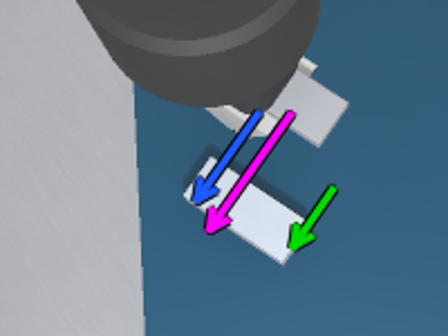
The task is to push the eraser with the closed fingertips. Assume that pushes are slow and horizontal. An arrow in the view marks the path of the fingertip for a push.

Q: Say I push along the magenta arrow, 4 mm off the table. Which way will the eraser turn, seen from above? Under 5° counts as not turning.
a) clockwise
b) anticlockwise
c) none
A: b
